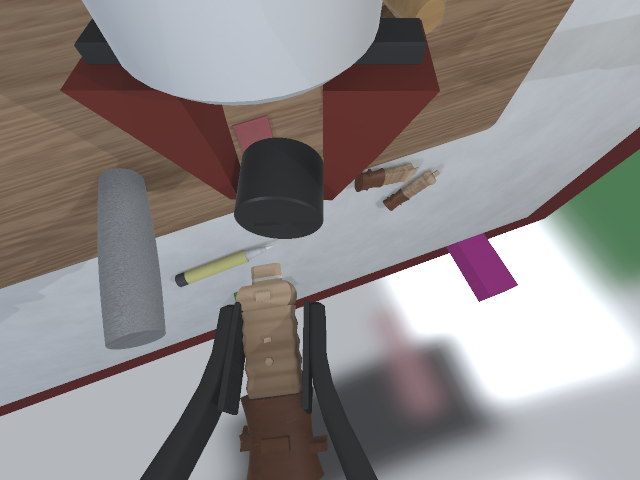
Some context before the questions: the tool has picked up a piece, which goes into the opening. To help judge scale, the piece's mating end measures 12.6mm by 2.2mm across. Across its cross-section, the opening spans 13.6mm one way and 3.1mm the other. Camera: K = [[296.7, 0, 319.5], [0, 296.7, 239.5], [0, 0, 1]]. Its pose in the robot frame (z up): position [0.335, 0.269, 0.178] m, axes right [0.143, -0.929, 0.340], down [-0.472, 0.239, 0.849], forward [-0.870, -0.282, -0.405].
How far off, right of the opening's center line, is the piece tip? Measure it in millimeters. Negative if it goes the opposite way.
0.8

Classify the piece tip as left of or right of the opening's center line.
right

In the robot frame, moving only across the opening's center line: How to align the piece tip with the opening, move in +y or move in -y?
+y

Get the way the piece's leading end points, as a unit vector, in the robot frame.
[0.21, -0.17, -0.96]

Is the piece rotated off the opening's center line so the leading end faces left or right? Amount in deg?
10° left

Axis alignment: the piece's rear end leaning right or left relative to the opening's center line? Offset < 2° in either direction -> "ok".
right

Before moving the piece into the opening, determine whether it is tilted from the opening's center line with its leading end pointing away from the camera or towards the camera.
towards

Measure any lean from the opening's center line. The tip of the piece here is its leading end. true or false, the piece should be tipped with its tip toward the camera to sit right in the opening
false

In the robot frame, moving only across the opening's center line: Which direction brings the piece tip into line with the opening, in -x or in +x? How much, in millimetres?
7.0 mm -x

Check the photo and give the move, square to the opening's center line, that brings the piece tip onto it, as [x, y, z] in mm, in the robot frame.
[-7.0, 1.0, -1.0]

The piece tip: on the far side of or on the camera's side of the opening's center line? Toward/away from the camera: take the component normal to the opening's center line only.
camera's side
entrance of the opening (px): (266, 223)
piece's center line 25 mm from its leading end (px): (270, 327)
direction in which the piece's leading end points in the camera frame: [-0.14, -0.96, 0.26]
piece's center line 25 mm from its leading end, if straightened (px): (259, 327)
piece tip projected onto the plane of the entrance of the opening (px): (269, 216)
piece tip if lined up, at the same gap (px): (262, 270)
